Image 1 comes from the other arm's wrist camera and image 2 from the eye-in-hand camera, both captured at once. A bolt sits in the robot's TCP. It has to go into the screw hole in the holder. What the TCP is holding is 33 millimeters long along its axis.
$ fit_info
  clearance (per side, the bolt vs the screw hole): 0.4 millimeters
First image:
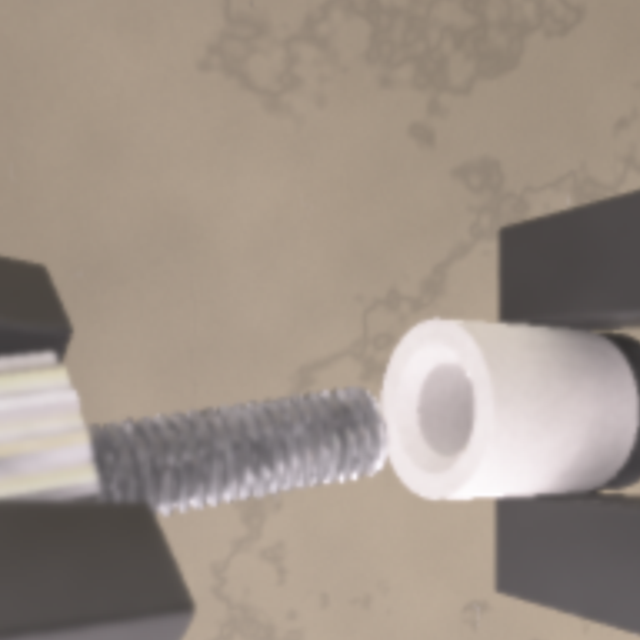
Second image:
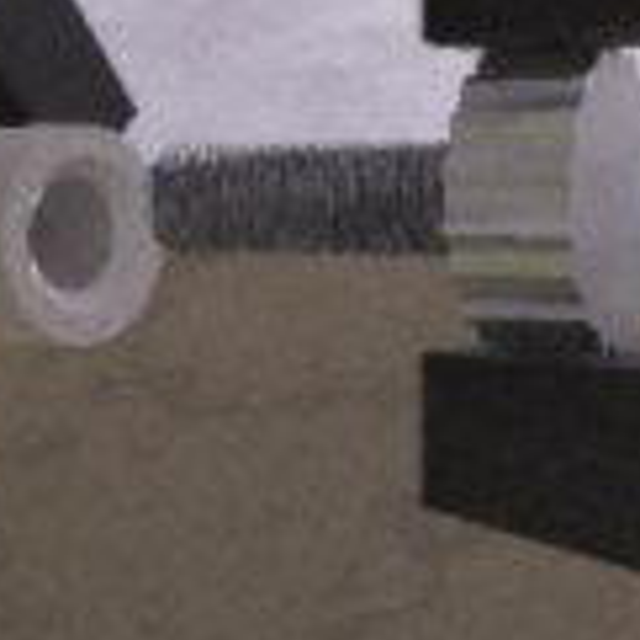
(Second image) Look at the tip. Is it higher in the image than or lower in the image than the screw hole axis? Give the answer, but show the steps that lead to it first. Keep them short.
Tip at (172, 198), screw hole at (87, 234)
Gap along the axis ≈ 8.7 mm
Pushed straight in, it lands at (89, 198)
Its miss has a component of 36.1 px toward the top of the picture
Scale that way ≈ 13.32 px/mm
Offset = 36.1 / 13.32 = 2.7 mm
So: higher
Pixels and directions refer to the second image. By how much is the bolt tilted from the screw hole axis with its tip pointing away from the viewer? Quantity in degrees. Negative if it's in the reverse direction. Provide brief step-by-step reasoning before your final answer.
If it were straight, the bolt would be seen about 46° from end-on
It's seen about 57° from end-on
Its back end leans 57 - 46 = 11° away from the viewer, so its tip points toward the viewer
So: -11
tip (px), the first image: (366, 430)
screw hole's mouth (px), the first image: (432, 409)
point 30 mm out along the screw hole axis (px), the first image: (118, 405)
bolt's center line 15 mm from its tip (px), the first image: (199, 458)
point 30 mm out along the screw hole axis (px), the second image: (411, 242)
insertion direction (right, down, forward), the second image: [-0.76, 0.00, 0.65]
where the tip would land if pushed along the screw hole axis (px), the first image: (446, 429)
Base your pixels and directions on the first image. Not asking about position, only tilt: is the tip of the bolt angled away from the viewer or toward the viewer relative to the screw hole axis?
toward
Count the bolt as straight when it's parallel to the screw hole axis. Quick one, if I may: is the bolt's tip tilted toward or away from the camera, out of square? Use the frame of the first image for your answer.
Toward
